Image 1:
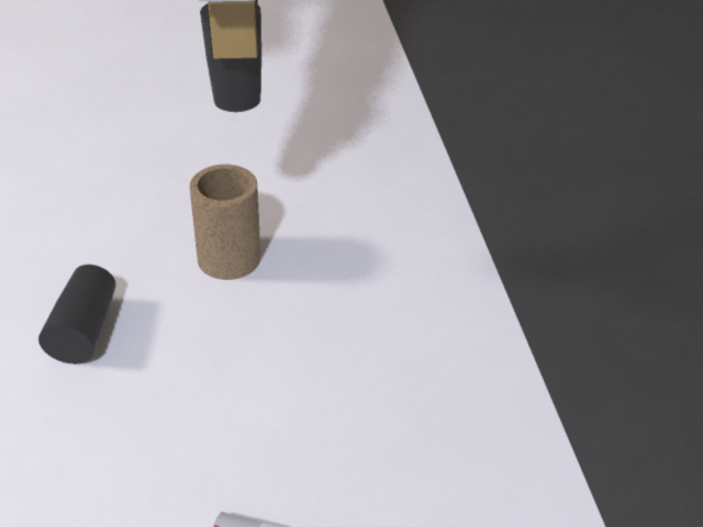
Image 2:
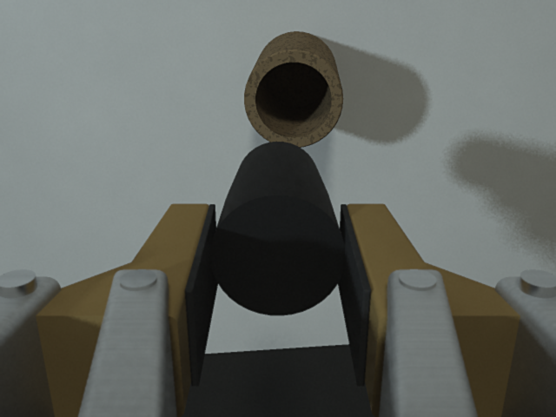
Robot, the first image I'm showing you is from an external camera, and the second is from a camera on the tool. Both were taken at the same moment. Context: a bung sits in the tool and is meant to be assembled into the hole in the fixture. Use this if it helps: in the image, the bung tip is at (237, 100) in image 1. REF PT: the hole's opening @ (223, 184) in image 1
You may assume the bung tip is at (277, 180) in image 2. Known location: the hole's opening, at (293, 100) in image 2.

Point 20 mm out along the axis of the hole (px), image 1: (220, 146)
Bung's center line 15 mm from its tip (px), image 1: (234, 66)
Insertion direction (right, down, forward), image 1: [-0.03, 0.74, 0.68]
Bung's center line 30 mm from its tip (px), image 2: (277, 237)
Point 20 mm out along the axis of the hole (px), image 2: (291, 118)
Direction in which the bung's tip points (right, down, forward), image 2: [0.00, -0.38, 0.92]
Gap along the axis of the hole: 0.0440 m
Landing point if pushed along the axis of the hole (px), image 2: (285, 128)
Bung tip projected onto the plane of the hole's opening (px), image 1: (242, 187)
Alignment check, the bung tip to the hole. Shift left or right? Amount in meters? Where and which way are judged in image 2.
Right, 0.0023 m
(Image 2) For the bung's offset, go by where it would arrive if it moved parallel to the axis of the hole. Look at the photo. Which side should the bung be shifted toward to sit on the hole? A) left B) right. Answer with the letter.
B
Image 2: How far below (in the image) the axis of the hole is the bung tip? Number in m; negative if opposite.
0.0082
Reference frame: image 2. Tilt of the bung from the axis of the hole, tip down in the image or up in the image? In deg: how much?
Down, 1.1 degrees
